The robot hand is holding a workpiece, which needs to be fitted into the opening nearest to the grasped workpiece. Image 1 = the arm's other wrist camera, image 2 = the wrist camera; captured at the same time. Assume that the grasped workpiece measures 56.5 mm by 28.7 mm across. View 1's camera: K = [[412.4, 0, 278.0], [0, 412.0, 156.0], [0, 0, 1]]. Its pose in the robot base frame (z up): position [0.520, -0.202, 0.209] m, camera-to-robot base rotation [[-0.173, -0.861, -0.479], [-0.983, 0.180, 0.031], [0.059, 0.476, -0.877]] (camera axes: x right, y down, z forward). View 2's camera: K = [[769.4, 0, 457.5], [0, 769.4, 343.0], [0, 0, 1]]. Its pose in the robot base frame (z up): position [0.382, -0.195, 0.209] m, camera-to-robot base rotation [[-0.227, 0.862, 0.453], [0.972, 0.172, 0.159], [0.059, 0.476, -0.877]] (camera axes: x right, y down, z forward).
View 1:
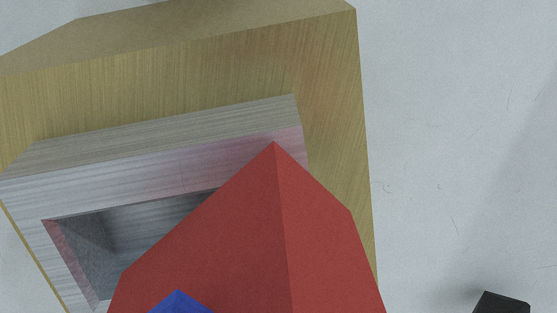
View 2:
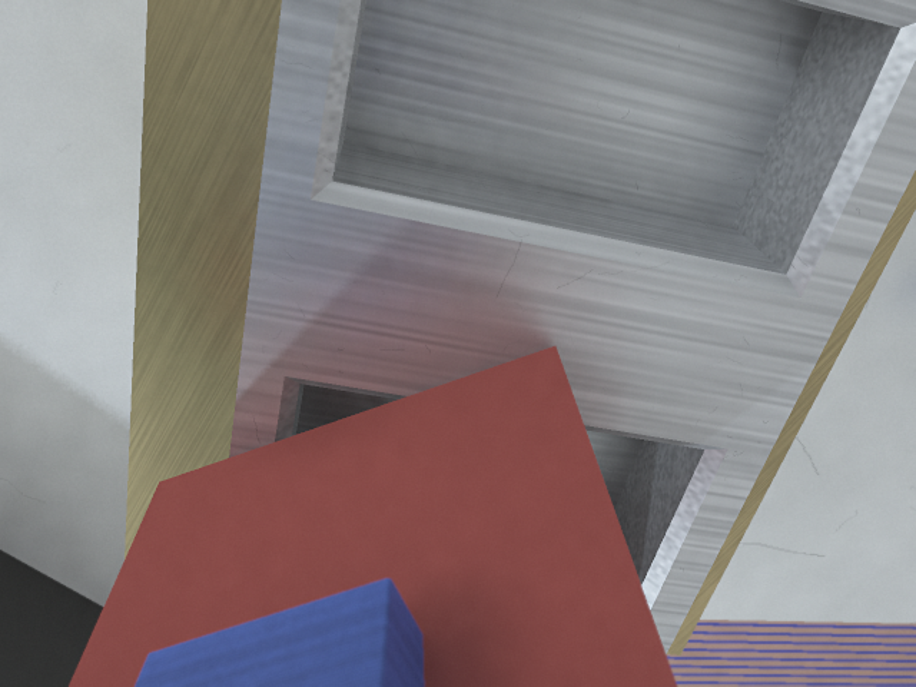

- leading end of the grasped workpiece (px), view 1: (233, 242)
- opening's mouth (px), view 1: (181, 249)
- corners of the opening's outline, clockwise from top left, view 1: (51, 224), (279, 183), (297, 271), (97, 306)
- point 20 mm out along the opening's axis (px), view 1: (168, 310)
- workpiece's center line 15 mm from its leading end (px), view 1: (230, 285)
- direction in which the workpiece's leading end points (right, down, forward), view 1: [-0.06, -0.48, 0.88]
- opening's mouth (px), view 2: (486, 510)
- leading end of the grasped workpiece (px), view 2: (392, 494)
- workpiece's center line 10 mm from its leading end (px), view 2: (391, 545)
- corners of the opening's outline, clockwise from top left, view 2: (298, 391), (709, 458), (639, 607), (271, 561)
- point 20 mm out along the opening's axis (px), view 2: (501, 621)
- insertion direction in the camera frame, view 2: [-0.06, -0.48, 0.88]
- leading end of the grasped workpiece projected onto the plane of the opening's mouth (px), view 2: (392, 493)
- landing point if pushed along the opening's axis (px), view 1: (233, 242)
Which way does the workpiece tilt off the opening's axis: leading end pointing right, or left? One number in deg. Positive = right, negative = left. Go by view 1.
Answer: 0
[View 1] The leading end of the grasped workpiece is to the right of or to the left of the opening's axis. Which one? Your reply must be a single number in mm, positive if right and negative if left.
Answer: 13.1
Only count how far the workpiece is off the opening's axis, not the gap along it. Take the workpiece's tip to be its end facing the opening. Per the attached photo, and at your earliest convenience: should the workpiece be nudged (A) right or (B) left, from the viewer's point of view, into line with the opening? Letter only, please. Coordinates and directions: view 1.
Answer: B
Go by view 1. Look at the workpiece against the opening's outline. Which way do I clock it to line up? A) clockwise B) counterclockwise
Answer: A
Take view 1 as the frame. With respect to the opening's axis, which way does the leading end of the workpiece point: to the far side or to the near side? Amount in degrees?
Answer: 0°
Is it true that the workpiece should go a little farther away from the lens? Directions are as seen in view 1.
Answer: Yes
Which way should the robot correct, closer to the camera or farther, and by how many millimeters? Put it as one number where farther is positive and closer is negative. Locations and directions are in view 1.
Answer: +4.2 mm
